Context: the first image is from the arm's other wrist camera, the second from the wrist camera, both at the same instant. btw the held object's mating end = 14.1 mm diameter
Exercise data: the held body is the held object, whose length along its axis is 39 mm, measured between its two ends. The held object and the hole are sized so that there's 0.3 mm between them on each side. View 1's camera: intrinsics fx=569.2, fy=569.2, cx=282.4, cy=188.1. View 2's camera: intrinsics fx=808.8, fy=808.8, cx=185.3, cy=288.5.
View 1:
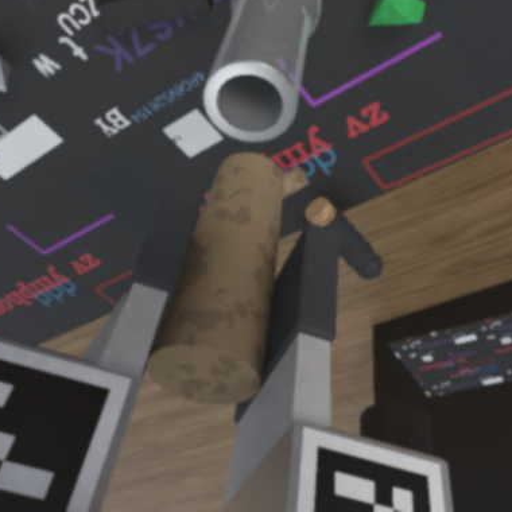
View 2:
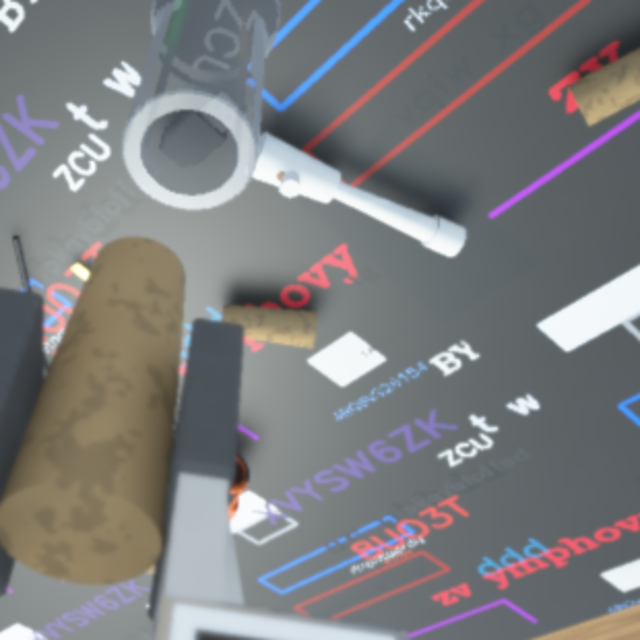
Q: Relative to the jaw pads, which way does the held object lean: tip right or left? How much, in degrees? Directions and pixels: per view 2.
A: 0°

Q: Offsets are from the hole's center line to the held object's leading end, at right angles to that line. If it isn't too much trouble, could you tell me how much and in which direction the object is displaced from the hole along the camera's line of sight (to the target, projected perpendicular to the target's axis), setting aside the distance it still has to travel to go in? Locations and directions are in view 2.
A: 2.8 mm away from the camera

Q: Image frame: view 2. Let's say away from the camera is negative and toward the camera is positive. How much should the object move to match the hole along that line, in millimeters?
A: +2.8 mm

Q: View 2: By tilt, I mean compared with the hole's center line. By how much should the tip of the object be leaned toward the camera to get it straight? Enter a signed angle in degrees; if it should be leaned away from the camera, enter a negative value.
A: 3°

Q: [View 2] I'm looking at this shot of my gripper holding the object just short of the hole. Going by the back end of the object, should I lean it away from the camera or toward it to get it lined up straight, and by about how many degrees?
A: Away from the camera, 3°

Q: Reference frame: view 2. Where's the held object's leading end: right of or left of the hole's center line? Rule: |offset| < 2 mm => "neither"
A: Left

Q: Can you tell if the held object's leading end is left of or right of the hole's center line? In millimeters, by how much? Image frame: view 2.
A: Left, 3.3 mm

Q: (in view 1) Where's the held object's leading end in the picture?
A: [250, 178]

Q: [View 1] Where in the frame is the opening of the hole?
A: [249, 104]

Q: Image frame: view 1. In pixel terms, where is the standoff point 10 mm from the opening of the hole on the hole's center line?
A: [242, 130]

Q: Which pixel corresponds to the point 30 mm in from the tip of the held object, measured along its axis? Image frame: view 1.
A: [216, 319]

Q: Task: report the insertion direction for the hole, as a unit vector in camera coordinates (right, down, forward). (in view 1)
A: [0.10, -0.65, 0.75]

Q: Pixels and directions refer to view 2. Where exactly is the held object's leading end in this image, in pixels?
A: [138, 275]

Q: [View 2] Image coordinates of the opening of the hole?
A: [189, 154]

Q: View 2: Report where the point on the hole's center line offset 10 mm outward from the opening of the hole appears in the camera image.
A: [182, 191]

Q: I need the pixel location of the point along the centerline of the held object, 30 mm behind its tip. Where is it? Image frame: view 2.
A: [95, 460]

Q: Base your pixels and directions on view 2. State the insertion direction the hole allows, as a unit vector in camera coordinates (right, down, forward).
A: [0.10, -0.65, 0.75]

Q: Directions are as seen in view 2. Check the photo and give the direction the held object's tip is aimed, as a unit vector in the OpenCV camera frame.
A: [0.09, -0.61, 0.78]

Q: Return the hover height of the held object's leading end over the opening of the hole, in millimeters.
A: 26.1 mm

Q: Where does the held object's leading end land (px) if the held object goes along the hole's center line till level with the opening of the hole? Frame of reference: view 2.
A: [164, 165]

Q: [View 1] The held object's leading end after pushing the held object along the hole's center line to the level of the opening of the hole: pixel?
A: [268, 100]

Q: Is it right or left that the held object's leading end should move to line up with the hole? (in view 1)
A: Left

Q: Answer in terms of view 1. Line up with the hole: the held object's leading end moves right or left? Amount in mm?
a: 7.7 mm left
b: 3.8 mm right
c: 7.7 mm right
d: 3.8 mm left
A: d
